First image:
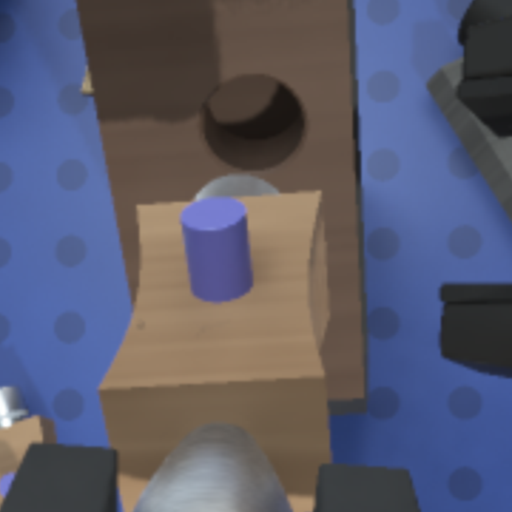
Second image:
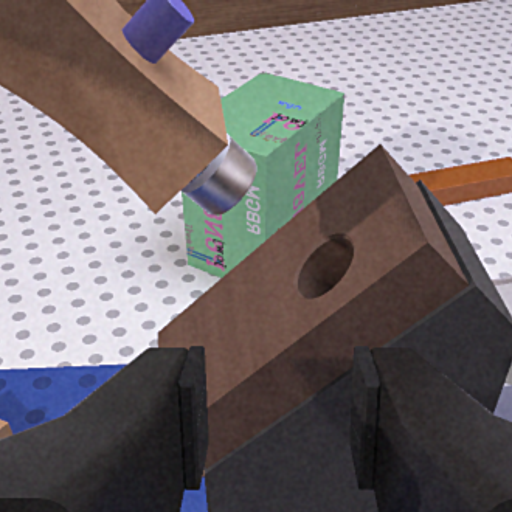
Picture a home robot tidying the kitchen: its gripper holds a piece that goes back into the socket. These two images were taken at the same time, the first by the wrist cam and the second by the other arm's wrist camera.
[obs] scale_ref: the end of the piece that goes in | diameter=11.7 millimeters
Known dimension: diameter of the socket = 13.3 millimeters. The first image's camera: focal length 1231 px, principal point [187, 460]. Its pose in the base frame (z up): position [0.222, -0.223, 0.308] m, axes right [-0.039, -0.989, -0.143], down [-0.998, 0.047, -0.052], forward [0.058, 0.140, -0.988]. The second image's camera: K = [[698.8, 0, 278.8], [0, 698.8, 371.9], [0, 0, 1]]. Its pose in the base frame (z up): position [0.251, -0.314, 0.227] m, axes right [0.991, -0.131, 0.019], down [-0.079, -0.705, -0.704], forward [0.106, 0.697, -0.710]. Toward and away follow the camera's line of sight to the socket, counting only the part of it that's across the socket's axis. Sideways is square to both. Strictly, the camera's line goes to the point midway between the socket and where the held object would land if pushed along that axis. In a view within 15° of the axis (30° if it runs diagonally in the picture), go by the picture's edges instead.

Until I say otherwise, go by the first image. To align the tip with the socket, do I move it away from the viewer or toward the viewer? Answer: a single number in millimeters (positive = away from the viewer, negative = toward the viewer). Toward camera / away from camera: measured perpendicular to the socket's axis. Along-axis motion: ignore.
-0.5
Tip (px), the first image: [239, 217]
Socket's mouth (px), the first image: [253, 126]
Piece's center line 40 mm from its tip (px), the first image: [221, 432]
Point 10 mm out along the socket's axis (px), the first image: [250, 161]
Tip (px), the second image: [232, 187]
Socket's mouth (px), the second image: [322, 266]
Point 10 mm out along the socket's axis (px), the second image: [287, 234]
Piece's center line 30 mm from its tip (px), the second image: [82, 56]
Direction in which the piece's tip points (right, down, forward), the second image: [0.66, 0.46, 0.59]
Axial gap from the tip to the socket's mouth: 23.3 mm
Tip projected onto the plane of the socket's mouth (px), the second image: [320, 264]
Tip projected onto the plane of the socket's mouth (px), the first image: [247, 129]
